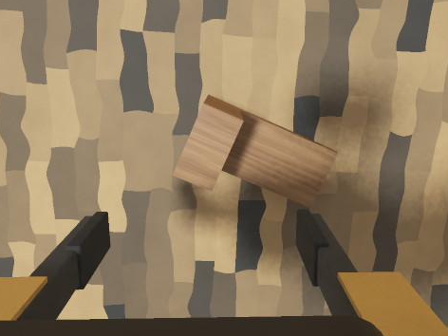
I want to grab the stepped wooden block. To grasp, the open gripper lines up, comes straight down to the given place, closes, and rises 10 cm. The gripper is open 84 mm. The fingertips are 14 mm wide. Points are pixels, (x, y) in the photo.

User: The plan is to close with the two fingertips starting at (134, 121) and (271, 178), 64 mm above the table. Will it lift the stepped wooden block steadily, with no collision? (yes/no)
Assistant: yes
